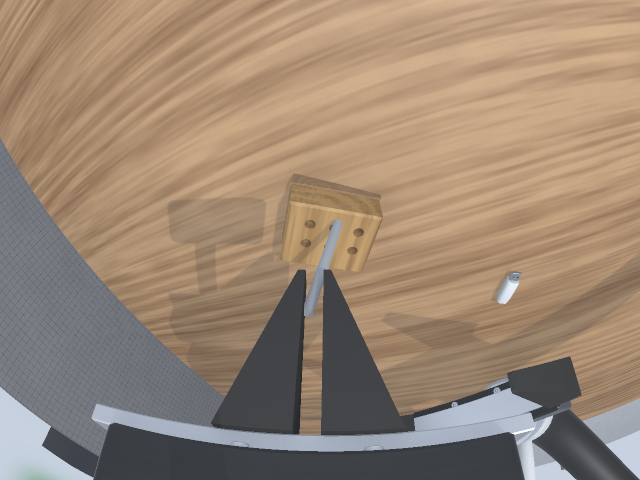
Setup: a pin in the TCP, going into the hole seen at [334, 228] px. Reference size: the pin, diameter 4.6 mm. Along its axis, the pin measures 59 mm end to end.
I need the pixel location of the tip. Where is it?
(337, 223)

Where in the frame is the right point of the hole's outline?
(340, 228)

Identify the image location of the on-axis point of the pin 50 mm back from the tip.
(313, 295)

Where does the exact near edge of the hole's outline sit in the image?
(334, 224)

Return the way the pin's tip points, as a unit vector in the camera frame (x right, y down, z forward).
[0.24, -0.61, 0.75]

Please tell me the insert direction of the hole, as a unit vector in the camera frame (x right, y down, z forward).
[0.02, -0.63, 0.78]

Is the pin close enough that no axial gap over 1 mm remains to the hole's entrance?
No

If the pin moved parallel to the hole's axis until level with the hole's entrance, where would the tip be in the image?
(337, 219)

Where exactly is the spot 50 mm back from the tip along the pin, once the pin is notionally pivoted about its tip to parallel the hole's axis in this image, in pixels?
(341, 297)

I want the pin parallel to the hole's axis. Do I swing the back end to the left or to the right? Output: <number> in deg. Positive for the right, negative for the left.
13

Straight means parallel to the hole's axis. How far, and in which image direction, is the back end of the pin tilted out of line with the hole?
13° to the left

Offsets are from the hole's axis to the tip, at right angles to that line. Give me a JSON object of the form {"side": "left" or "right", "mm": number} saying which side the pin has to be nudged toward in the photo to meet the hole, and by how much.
{"side": "left", "mm": 2}

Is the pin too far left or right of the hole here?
right

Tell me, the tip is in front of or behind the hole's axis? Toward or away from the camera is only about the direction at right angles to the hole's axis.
In front
